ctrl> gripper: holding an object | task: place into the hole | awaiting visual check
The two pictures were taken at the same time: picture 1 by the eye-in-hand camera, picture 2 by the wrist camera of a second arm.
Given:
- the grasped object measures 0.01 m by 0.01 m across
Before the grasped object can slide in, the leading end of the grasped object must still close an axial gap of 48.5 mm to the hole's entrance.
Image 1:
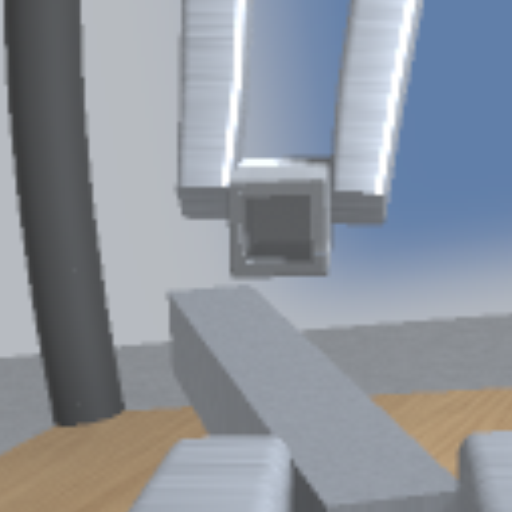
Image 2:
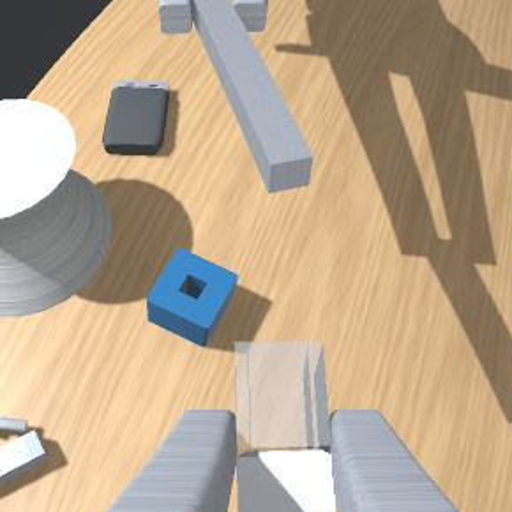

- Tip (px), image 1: (210, 328)
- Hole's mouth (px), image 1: (277, 229)
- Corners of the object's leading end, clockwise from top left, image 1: (167, 291), (249, 284), (253, 365), (172, 372)
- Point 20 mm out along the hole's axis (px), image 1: (268, 252)
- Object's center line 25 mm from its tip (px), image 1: (251, 379)
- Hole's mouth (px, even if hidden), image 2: (276, 358)
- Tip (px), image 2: (290, 175)
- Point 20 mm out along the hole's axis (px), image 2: (272, 267)
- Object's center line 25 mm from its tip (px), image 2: (258, 107)
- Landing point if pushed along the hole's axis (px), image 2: (303, 367)
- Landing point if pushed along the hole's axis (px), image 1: (244, 255)
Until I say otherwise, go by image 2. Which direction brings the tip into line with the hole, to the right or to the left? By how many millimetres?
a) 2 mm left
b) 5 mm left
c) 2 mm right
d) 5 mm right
b
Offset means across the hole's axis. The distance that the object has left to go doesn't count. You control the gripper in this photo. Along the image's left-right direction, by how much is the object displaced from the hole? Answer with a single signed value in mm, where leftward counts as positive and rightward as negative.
-5 mm
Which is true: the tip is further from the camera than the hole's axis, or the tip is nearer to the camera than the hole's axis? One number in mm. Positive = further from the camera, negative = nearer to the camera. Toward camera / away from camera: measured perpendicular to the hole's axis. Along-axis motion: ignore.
4
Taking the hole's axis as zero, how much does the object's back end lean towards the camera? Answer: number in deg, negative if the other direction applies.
1.9
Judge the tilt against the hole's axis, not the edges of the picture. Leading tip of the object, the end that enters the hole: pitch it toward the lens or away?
Toward the lens
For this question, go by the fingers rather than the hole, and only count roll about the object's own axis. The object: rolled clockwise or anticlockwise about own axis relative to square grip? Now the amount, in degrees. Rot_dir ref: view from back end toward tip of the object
Anticlockwise, 0.1°
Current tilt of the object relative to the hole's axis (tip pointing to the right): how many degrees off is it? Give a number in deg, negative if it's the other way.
15.7
